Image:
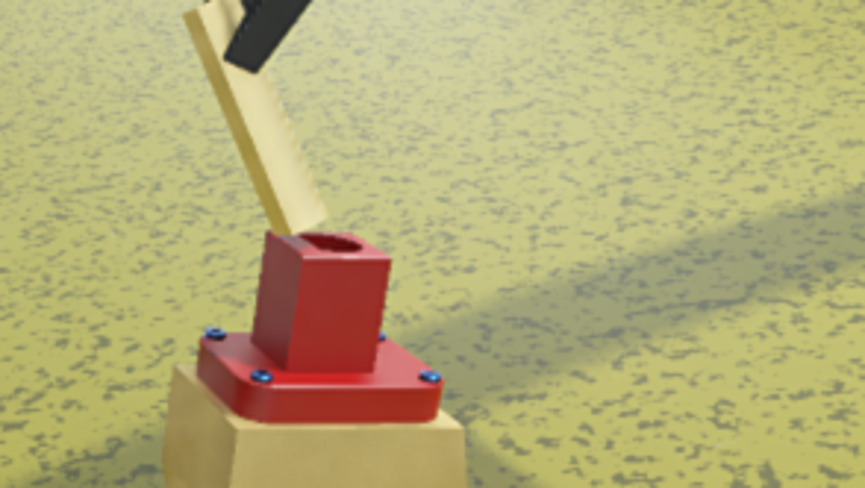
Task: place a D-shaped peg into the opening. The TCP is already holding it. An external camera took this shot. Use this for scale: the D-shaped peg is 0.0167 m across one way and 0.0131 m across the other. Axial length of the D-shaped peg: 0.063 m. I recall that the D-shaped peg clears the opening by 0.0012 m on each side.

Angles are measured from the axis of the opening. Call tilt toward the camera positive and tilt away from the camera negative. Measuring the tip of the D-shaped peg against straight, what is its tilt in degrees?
+4.1°
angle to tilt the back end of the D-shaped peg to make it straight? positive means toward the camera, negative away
+4.1°
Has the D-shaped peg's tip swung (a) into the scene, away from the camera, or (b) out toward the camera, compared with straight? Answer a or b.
b
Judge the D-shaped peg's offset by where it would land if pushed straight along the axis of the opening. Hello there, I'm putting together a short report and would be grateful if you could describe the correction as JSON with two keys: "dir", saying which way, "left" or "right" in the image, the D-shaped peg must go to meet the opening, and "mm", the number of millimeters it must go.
{"dir": "right", "mm": 8.3}
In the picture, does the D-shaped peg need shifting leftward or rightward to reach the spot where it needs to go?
It needs shifting rightward.
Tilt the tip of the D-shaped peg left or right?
Left
